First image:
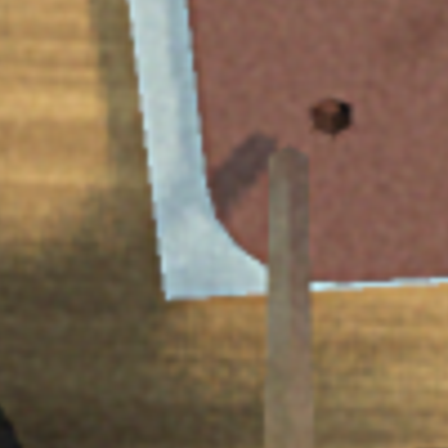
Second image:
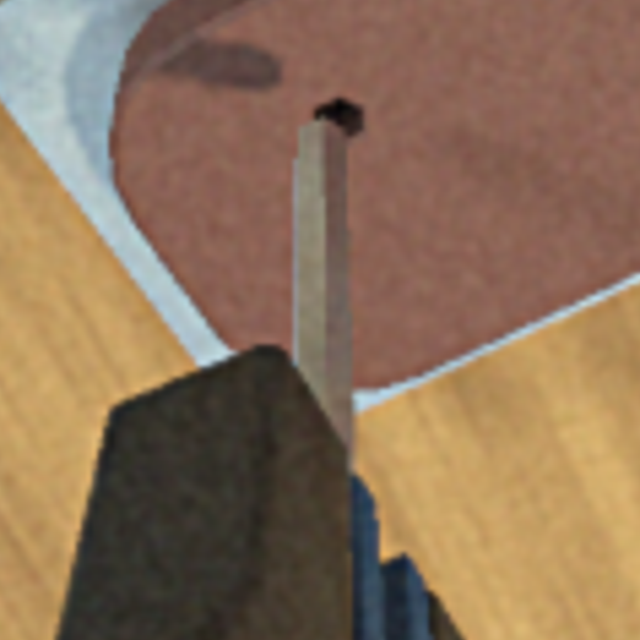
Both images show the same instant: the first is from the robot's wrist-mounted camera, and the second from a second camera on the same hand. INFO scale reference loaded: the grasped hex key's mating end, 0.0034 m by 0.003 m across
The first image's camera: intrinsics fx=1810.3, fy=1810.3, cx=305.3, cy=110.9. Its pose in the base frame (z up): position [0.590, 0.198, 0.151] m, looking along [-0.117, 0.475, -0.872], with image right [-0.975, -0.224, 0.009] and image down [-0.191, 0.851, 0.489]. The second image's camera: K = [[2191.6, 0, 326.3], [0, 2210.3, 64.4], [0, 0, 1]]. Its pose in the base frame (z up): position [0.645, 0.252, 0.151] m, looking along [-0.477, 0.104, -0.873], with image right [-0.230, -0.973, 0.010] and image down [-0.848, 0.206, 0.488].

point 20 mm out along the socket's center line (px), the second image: (344, 297)
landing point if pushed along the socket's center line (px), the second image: (320, 81)
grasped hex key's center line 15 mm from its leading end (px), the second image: (322, 274)
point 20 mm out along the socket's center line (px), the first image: (338, 258)
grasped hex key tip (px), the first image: (289, 163)
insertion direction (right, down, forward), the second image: [-0.01, -0.49, 0.87]
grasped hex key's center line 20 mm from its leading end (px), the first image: (288, 317)
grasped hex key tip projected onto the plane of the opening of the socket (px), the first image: (288, 116)
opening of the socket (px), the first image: (332, 119)
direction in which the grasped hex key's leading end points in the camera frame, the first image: [-0.01, -0.49, 0.87]
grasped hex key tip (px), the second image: (321, 138)
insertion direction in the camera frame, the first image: [-0.01, -0.49, 0.87]
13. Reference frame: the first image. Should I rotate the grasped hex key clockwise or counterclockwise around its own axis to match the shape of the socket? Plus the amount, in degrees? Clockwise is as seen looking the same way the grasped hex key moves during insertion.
counterclockwise, 3.8 degrees
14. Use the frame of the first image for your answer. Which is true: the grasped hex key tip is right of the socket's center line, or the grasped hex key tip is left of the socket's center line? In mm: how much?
left, 3.5 mm
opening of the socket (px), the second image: (339, 123)
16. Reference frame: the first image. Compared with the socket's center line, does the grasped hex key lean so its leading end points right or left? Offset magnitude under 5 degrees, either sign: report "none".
none
